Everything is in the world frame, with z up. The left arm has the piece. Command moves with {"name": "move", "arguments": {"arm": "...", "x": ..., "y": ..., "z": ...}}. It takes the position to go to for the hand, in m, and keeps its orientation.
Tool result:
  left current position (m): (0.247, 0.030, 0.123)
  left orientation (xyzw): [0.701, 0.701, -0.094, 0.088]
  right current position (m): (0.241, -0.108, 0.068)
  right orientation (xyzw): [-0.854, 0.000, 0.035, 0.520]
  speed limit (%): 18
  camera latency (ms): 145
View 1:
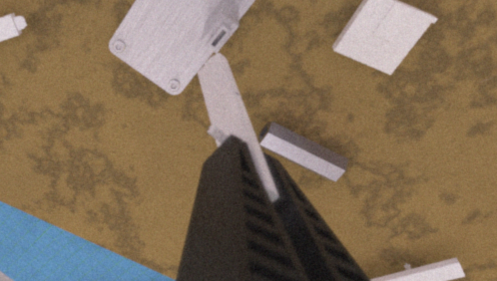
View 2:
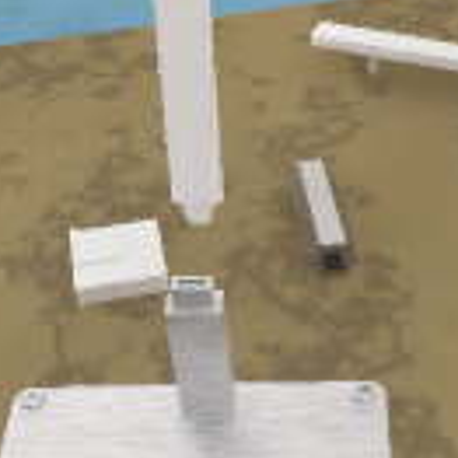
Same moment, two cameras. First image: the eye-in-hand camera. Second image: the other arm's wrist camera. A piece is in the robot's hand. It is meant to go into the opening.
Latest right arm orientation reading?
[-0.854, 0.000, 0.035, 0.520]
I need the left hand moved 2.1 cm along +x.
{"name": "move", "arguments": {"arm": "left", "x": 0.268, "y": 0.030, "z": 0.123}}
